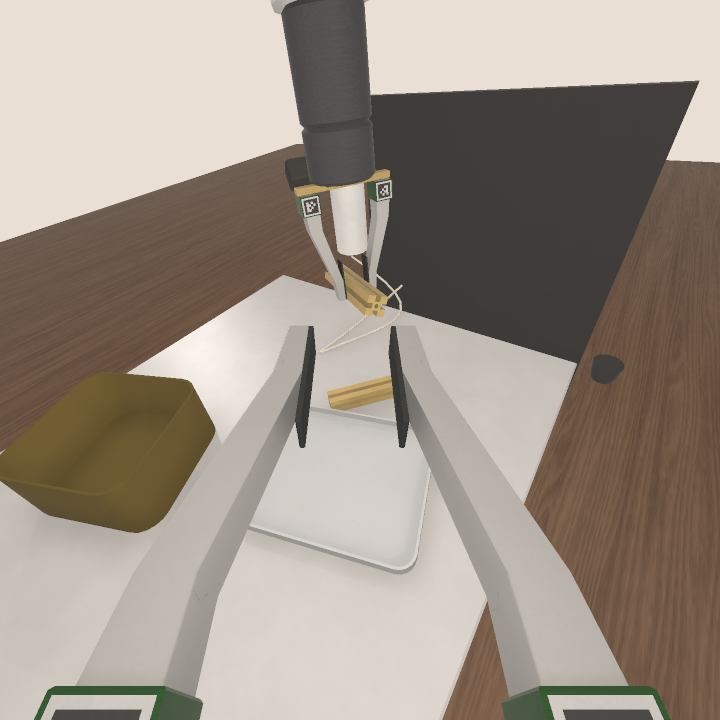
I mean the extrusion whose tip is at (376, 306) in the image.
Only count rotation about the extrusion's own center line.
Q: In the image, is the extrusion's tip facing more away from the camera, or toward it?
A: toward
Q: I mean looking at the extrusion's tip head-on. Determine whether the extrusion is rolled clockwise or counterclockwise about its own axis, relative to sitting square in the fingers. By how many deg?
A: clockwise, 22.1°
